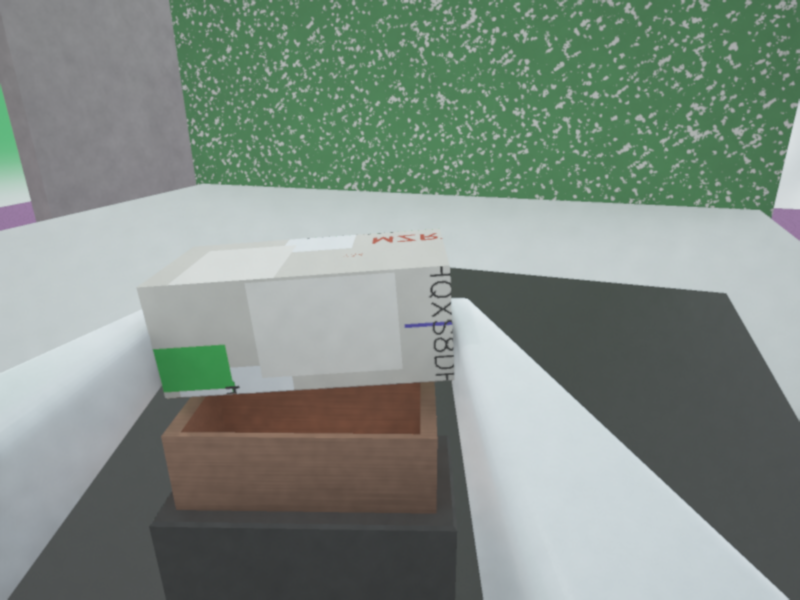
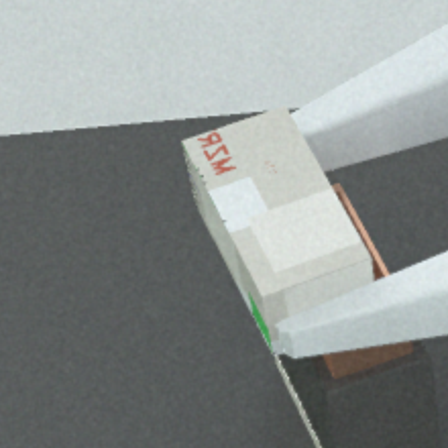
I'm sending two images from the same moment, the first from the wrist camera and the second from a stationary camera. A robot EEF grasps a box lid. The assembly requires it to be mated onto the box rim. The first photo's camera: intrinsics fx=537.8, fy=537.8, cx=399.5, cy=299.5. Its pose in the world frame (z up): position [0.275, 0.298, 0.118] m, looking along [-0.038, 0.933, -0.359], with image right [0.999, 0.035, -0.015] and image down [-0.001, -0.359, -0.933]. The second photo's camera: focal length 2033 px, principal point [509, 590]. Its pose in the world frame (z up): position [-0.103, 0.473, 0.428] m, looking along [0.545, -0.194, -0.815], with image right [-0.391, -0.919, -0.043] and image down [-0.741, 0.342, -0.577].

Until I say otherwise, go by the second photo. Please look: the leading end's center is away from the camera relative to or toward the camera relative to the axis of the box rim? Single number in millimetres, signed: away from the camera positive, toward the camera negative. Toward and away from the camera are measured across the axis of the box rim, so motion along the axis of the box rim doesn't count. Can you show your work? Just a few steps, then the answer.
The second photo: leading end at [285, 260], box rim at [333, 256]
The first photo: leading end at [319, 357], box rim at [309, 404]
Let g be the gap along the axis, d the offset away from the second photo's camera, and s the offset to the right in the second photo
s ≈ -12.0 mm
In the second photo it looks 0.8 mm out along the axis: 0.71 g + 0.7 d + 0.01 s = 0.8
In the first photo it looks 9.6 mm out along the axis: 0.85 g - 0.23 d - 0.47 s = 9.6
Solving: g = 3.9 mm, d = -2.7 mm
So: -2.7
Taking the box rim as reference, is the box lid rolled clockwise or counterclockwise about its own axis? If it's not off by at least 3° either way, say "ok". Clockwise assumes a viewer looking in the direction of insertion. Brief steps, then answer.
Across its leading end, its midline runs from [233, 279] to [336, 242]
Matched to the box rim, that would run from [233, 277] to [336, 243]
So it's rolled about 2° counterclockwise
So: ok
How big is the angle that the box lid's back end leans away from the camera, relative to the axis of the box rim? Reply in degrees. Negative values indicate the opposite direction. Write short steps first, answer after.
Leading end at [285, 260]
20 mm back along its center line: [275, 204]
If it were straight, that would be at [274, 201]
The difference has a component of 3.5 px toward the camera
At about 2.91 px/mm, that's 3.5 / 2.91 = 1.2 mm
Its back end leans asin(1.2 / 20) = 3° that way, so its leading end points away from the camera
So: -3
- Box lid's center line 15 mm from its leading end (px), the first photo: [310, 290]
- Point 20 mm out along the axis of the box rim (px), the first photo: [301, 308]
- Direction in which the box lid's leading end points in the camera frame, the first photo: [0.08, 0.93, 0.35]
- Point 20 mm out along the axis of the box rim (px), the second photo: [324, 198]
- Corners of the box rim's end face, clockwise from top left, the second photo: [262, 207], [339, 182], [407, 307], [326, 335]
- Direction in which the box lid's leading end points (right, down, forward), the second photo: [0.02, 0.53, 0.85]
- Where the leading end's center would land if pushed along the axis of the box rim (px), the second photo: [287, 271]
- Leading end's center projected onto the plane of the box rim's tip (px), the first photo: [320, 373]
